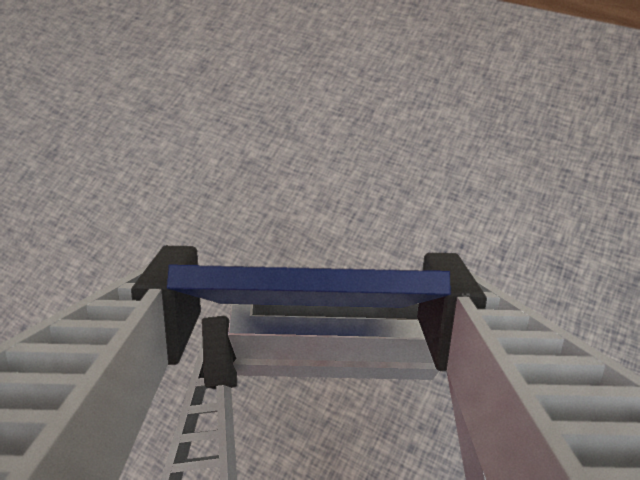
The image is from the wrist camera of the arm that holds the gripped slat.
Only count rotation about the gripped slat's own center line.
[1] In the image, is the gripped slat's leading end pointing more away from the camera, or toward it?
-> away

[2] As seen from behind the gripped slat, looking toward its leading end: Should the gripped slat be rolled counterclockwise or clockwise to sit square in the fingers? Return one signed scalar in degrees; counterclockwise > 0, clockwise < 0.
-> 0

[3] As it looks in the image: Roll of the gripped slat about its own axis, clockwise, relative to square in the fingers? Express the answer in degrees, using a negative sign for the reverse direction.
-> 0
